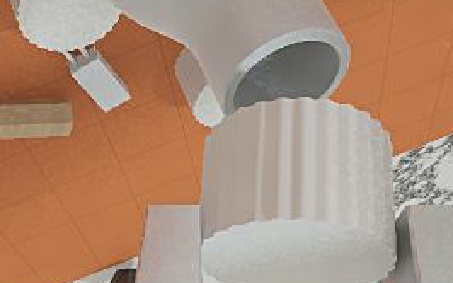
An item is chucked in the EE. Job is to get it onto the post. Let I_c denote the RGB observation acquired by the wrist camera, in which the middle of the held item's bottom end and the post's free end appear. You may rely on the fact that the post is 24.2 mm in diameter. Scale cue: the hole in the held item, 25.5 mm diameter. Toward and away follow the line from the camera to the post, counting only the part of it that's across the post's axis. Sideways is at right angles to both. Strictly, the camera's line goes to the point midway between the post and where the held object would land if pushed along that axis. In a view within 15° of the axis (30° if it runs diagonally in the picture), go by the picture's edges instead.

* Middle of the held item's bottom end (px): (295, 152)
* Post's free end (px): (286, 84)
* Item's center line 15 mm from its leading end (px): (294, 230)
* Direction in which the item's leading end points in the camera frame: [0.10, -0.91, 0.41]
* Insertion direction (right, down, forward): [-0.31, -0.83, 0.46]
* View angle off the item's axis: 58°
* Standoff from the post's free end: 11.4 mm
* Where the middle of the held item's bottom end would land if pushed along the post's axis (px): (270, 102)

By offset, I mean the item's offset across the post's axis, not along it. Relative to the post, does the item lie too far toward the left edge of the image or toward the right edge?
It lies too far toward the left edge.

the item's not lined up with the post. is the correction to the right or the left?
to the right

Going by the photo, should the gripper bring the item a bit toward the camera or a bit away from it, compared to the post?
A bit toward the camera, 2.5 mm.

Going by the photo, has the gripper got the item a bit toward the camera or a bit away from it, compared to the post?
A bit away from the camera, 2.5 mm.
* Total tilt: 24°
